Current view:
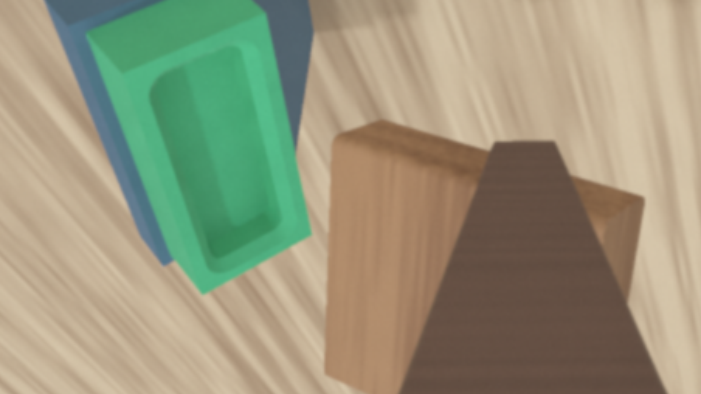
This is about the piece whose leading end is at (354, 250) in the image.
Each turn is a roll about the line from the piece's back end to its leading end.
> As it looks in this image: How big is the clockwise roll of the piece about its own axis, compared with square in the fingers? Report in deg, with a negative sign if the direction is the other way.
+14
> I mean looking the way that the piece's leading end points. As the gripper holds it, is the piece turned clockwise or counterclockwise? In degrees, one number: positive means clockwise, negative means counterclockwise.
+14
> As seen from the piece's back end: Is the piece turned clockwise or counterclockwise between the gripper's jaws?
clockwise
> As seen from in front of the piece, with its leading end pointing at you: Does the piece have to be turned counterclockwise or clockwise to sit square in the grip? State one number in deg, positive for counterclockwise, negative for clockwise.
-14
